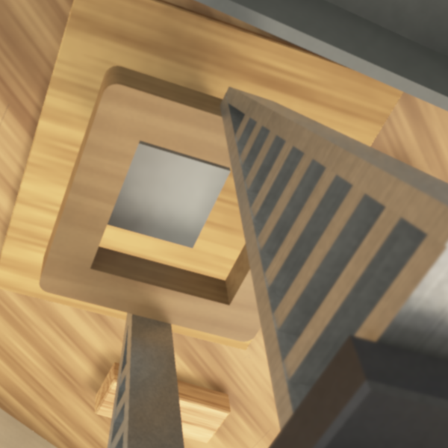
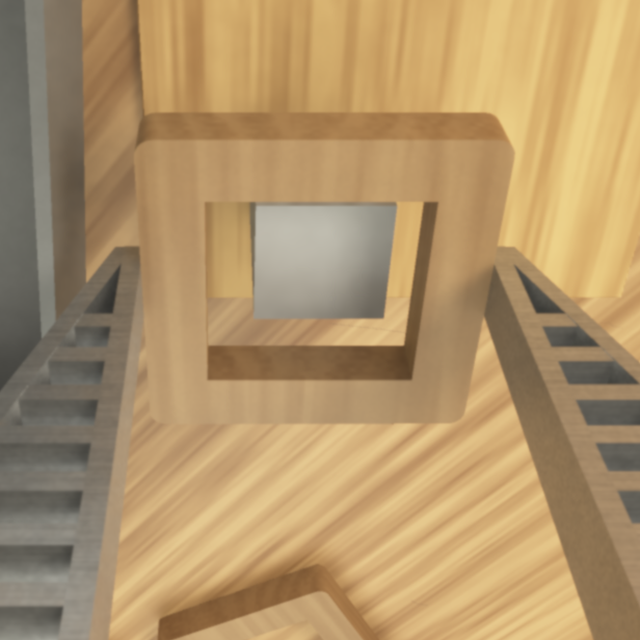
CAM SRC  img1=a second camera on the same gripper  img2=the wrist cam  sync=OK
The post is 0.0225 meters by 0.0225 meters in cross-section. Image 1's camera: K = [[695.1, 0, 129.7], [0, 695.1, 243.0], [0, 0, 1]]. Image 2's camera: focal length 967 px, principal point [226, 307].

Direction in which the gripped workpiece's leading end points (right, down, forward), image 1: [0.00, -0.59, 0.81]
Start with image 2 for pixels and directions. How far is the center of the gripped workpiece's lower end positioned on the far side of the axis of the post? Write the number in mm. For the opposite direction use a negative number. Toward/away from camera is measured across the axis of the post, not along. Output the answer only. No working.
-4.1
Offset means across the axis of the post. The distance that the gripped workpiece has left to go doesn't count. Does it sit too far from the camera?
No.
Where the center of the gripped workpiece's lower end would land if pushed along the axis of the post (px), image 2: [308, 246]
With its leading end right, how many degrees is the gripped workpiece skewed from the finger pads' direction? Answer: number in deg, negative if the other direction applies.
0
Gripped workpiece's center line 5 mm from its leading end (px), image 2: [313, 281]
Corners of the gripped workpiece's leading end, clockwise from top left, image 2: [137, 111], [503, 111], [452, 388], [153, 388]
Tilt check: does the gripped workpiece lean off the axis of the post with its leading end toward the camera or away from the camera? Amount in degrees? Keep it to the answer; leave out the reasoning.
0 degrees
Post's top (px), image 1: [165, 198]
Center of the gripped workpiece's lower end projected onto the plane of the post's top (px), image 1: [184, 193]
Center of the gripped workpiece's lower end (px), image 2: [310, 263]
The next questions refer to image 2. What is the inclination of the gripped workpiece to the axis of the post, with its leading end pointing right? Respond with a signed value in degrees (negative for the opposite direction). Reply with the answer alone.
0
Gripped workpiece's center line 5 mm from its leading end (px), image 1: [187, 219]
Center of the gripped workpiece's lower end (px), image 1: [185, 206]
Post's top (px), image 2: [322, 264]
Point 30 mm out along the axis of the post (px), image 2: [339, 383]
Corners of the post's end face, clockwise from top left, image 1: [134, 142], [230, 171], [192, 248], [103, 223]
